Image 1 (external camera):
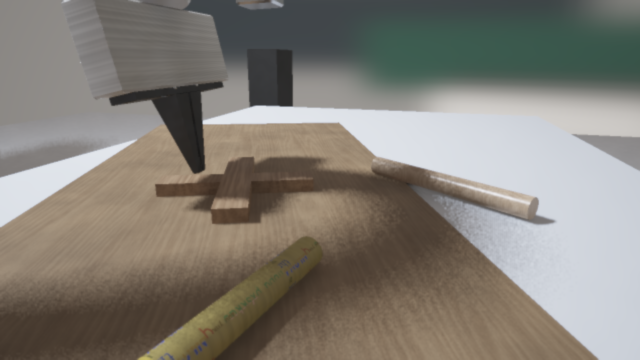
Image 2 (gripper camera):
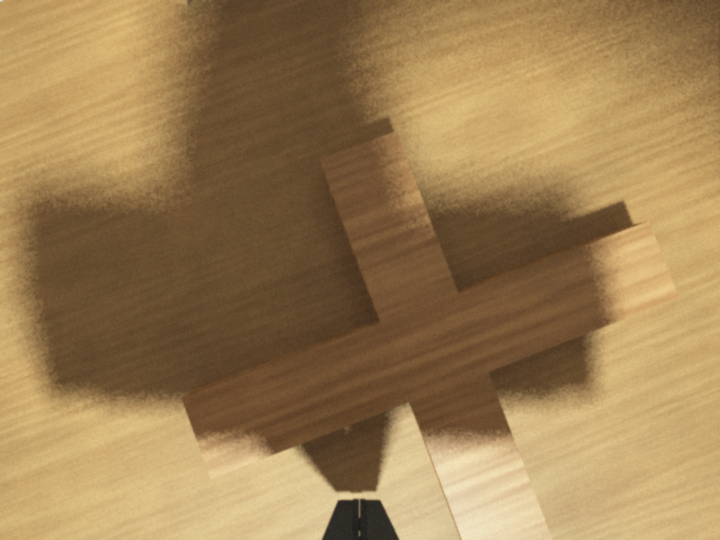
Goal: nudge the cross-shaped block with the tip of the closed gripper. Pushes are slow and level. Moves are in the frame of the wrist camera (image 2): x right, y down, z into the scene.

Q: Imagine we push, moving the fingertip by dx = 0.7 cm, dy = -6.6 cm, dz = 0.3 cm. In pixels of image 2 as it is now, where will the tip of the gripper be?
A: (384, 276)

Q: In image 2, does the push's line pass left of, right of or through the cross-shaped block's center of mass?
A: Left of it

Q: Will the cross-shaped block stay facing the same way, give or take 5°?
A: No
